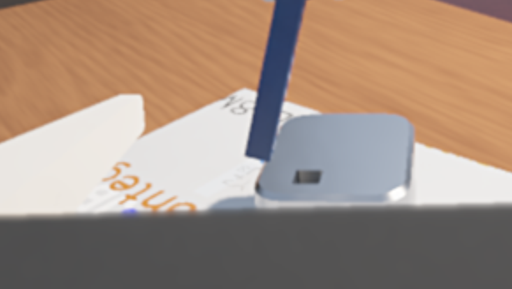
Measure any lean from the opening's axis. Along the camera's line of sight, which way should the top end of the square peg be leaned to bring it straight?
Away from the camera

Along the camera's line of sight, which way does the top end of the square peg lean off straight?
Toward the camera

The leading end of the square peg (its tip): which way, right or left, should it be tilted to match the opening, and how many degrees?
Right, 16°

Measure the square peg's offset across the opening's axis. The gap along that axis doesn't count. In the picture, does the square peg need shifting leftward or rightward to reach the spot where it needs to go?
It needs shifting rightward.
